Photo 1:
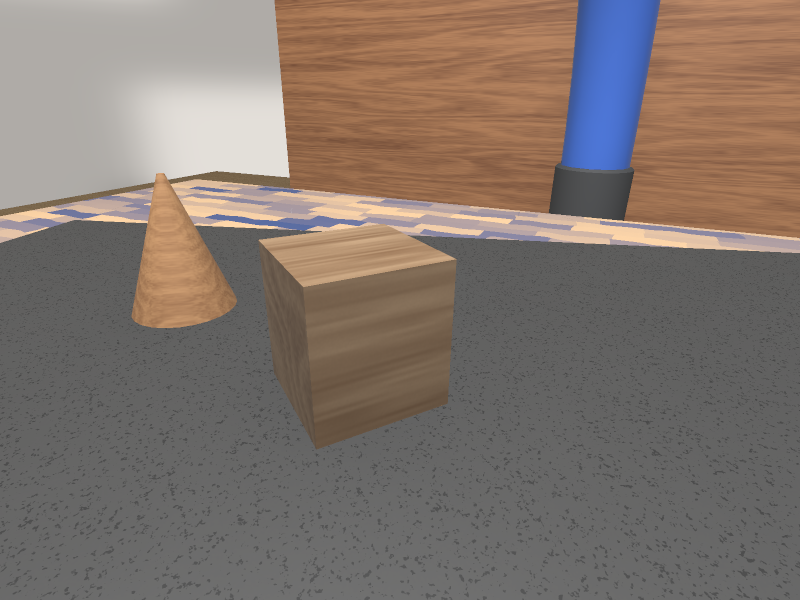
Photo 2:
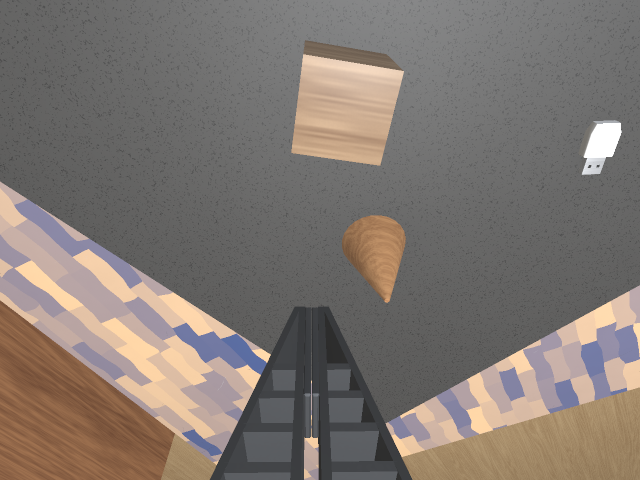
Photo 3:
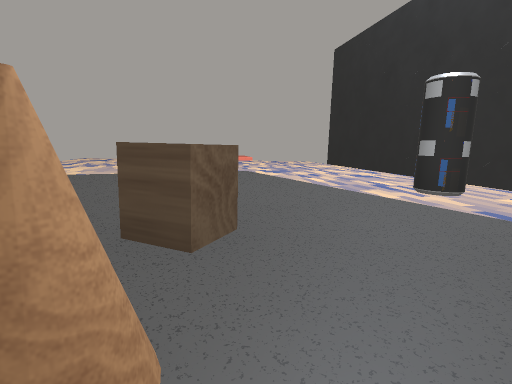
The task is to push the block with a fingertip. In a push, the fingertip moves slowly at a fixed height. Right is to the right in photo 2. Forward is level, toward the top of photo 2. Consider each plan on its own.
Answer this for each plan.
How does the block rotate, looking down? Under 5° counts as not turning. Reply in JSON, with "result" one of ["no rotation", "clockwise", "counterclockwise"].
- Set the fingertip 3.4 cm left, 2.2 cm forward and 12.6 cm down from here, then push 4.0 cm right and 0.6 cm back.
{"result": "counterclockwise"}
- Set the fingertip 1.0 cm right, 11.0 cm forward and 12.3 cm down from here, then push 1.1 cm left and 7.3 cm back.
{"result": "counterclockwise"}
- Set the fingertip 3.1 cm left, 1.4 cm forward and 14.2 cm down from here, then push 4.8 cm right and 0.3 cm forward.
{"result": "counterclockwise"}
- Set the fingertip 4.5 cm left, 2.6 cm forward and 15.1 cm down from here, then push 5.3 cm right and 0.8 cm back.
{"result": "counterclockwise"}
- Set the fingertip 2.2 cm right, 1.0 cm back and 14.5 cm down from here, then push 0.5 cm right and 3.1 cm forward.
{"result": "counterclockwise"}
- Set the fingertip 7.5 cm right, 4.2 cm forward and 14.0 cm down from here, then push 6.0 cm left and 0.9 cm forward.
{"result": "counterclockwise"}
